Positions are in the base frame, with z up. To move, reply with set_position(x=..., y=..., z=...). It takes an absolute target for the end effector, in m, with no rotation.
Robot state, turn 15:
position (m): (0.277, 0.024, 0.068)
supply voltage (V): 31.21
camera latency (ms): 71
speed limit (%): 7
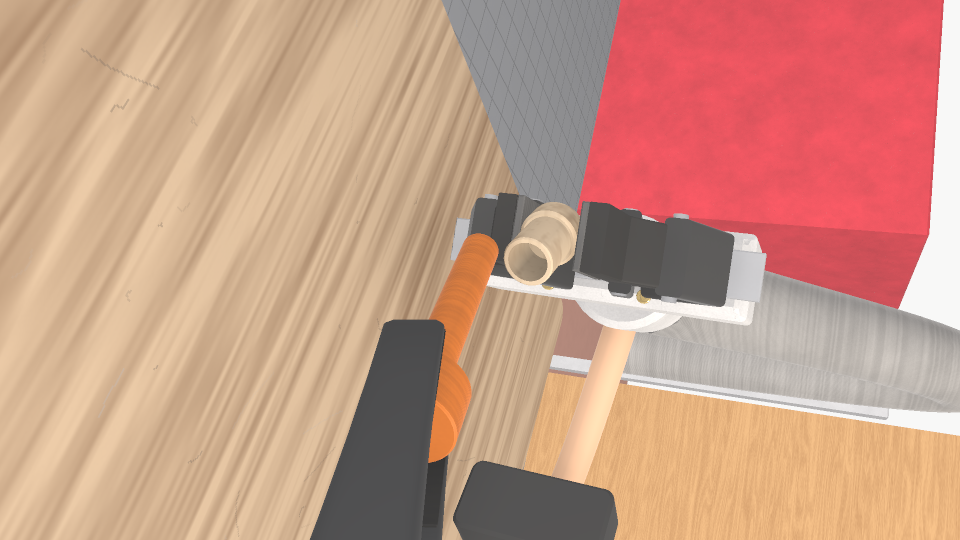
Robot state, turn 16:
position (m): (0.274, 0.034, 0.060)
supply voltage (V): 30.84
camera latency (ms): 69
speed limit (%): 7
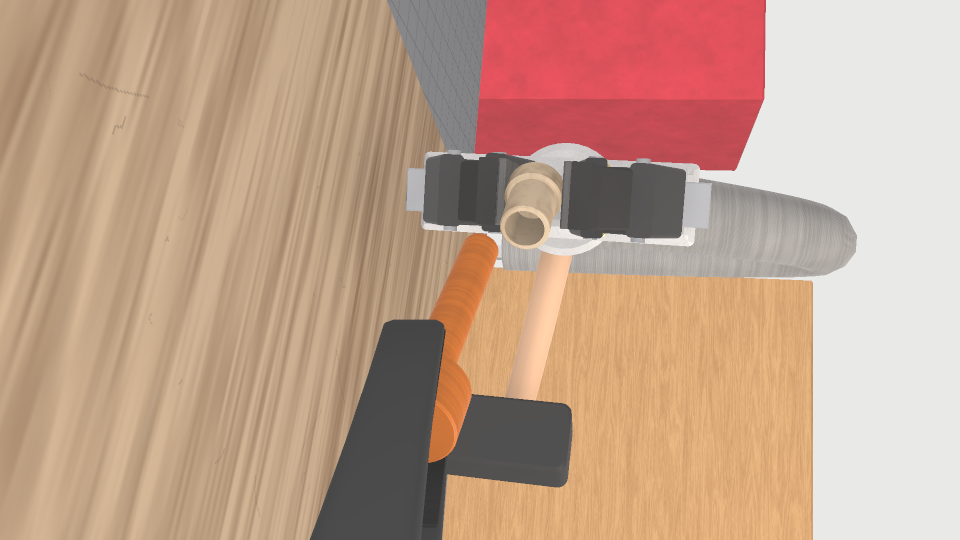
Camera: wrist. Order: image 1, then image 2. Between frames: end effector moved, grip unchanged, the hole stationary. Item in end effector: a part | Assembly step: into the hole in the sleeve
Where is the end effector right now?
(0.274, 0.034, 0.060)
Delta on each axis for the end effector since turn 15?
(-0.003, 0.010, -0.008)
